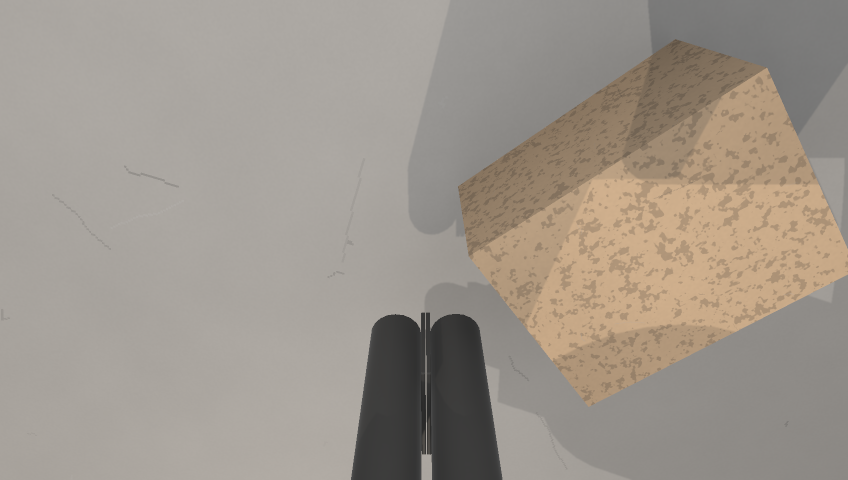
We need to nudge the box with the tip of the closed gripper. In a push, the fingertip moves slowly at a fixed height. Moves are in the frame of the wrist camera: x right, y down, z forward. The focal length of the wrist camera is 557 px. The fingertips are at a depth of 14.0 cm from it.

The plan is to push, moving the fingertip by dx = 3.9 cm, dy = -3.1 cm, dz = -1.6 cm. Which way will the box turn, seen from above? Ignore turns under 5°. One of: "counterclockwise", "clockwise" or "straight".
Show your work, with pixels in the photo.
The push goes from (425, 351) to (602, 224).
In the photo, it goes mostly right.
The center of mass is at (632, 222). Projected to the push's height, it's at (637, 229).
The push's line passes above the center of mass.
Pushing right, above the center of mass, turns it clockwise.
Answer: clockwise
